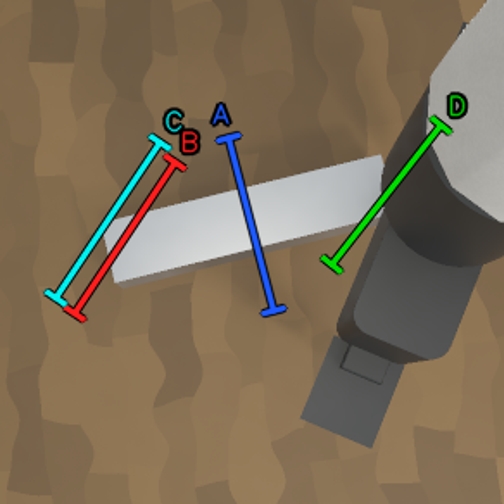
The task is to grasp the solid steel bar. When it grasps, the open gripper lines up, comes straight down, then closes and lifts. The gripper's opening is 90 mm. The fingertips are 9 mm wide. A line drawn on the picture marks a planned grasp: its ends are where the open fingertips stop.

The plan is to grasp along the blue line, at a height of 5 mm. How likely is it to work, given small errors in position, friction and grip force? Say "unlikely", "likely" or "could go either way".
likely
